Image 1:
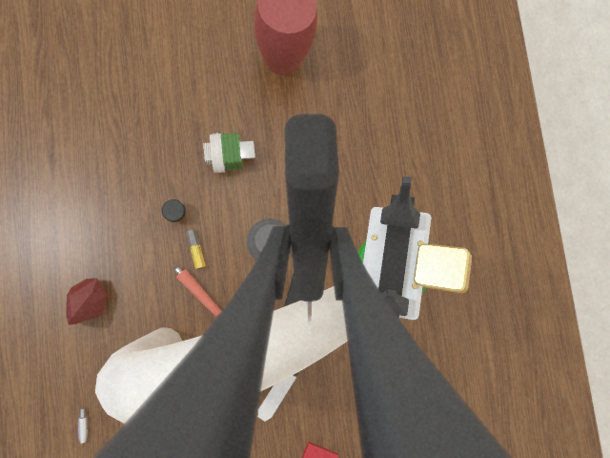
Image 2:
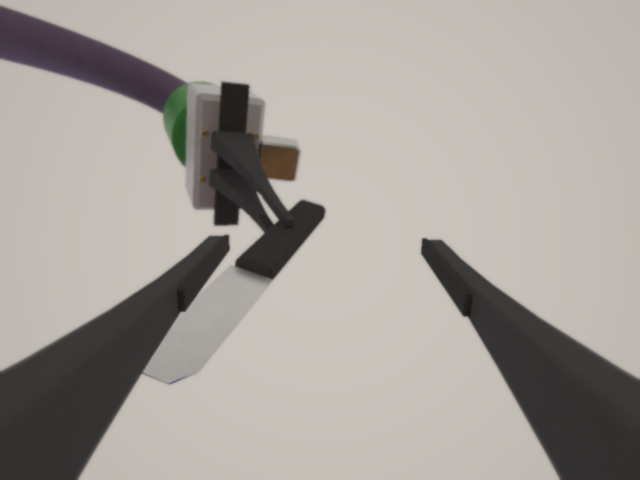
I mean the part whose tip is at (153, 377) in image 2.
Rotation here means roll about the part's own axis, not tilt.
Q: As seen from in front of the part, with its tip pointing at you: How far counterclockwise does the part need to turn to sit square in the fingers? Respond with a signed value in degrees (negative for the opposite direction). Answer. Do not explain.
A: 3
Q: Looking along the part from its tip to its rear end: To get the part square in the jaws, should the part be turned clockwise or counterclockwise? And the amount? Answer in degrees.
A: 3° counterclockwise
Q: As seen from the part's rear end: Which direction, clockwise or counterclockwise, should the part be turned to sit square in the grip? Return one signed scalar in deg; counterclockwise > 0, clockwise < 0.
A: -3
